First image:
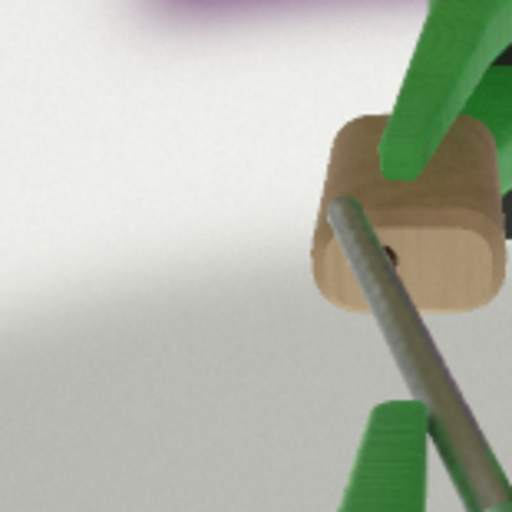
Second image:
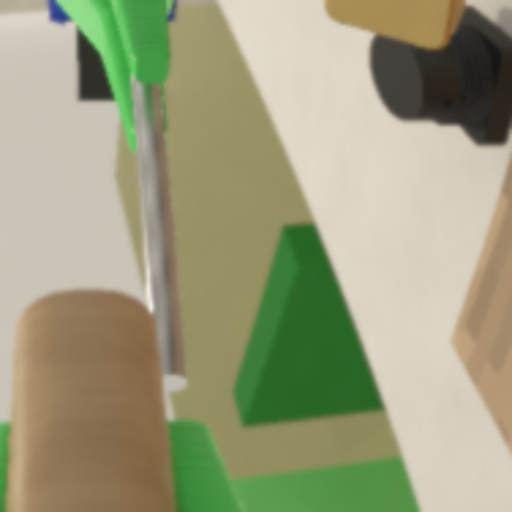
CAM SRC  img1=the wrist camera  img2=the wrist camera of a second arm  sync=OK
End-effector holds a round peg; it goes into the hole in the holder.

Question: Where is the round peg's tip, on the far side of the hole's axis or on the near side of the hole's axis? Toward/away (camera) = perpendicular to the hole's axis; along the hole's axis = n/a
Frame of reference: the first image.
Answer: near side
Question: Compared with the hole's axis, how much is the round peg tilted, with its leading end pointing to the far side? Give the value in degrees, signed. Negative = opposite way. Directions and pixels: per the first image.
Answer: 2.9
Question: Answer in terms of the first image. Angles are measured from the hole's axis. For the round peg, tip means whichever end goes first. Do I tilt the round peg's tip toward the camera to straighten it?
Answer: Yes.
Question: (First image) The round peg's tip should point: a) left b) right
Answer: b
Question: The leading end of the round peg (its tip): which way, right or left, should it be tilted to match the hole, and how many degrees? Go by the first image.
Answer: Right, 16.3°
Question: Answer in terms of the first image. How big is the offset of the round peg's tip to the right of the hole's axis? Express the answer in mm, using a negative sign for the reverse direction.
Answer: -6.0
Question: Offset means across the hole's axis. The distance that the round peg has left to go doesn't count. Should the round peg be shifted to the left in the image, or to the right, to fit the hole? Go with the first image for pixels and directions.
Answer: It should be shifted to the right.
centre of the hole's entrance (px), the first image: (380, 260)
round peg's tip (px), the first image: (343, 211)
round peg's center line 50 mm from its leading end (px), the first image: (446, 415)
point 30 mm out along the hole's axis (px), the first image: (368, 376)
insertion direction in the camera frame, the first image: [0.07, -0.53, 0.84]
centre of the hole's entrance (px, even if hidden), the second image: (96, 385)
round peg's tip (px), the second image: (169, 383)
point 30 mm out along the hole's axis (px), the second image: (90, 250)
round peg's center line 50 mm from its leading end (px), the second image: (149, 123)
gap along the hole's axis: 4.7 mm
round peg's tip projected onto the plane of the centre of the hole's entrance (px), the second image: (172, 407)
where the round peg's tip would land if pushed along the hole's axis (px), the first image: (346, 196)
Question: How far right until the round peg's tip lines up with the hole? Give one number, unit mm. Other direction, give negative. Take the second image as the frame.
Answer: -10.1
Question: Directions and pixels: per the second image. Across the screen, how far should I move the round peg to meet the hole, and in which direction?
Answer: 10.1 mm to the left
